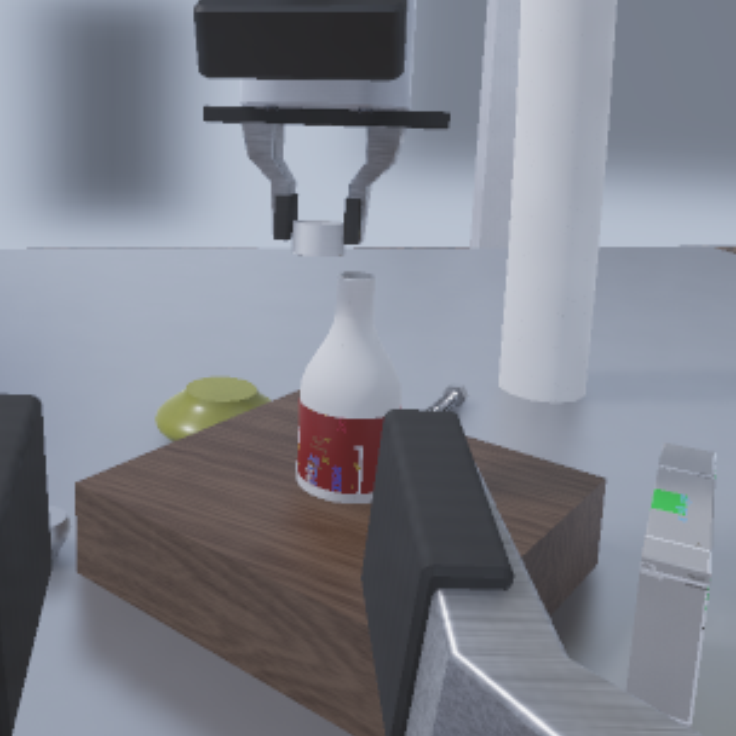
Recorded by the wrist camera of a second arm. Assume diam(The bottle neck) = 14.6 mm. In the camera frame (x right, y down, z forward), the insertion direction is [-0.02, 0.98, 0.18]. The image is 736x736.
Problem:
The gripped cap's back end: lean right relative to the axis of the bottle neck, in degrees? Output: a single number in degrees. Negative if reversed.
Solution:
0

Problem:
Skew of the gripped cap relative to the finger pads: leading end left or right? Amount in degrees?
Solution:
0°

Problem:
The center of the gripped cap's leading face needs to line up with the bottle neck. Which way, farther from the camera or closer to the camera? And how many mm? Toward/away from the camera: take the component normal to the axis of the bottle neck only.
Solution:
Can't tell exactly from this view: probably between 13 mm closer and 4 mm farther. I'd look again from closer, or from another side.

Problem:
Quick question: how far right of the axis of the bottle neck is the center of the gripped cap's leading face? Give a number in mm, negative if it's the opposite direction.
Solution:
-15

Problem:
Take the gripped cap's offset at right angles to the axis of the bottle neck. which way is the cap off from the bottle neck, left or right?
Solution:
left

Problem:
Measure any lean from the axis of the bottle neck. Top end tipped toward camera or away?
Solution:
away

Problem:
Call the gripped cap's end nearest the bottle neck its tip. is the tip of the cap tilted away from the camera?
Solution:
no
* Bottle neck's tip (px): (356, 275)
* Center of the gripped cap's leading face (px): (318, 253)
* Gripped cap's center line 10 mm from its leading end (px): (319, 227)
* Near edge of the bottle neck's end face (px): (356, 279)
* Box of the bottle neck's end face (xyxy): [337, 271, 375, 279]
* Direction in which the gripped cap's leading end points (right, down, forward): [-0.04, 0.99, 0.09]
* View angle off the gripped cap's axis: 84°
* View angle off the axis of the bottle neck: 77°
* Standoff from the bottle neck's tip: 8 mm
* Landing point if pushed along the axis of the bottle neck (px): (317, 272)
